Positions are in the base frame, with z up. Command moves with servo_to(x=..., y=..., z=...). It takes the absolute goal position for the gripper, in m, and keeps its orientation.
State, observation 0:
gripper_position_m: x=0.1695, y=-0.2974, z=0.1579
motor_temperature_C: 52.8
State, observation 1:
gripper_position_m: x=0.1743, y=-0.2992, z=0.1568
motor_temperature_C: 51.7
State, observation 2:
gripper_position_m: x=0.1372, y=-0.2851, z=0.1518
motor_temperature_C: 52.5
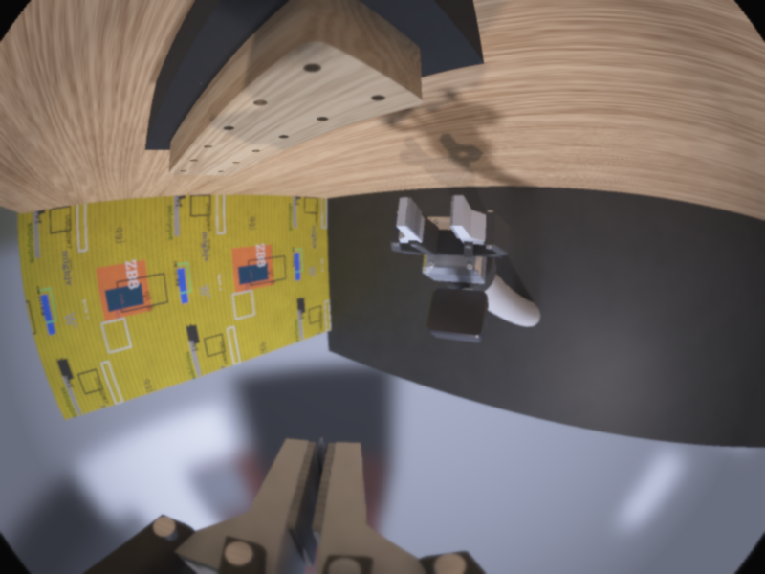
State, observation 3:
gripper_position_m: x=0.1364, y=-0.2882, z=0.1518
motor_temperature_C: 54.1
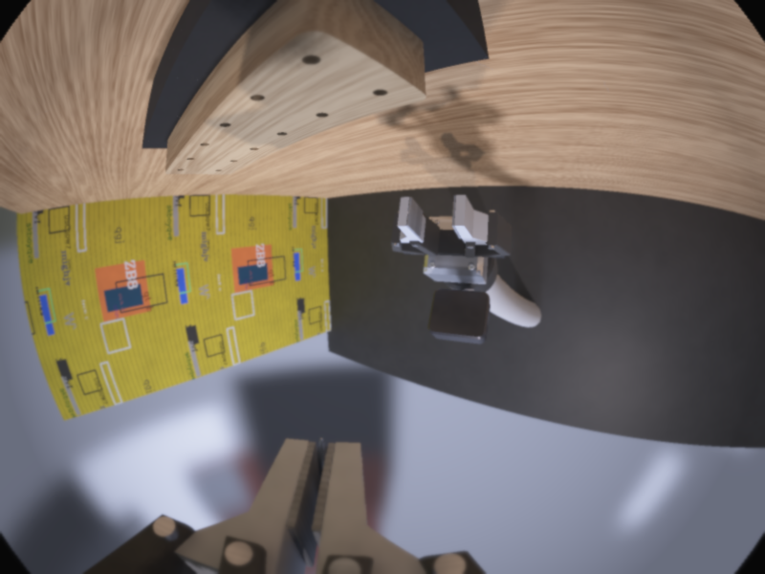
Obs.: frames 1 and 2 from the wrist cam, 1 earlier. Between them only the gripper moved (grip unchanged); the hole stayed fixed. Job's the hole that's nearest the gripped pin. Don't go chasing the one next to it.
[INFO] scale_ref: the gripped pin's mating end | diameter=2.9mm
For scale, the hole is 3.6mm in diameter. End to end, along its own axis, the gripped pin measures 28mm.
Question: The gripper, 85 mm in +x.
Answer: servo_to(x=0.2214, y=-0.2882, z=0.1518)
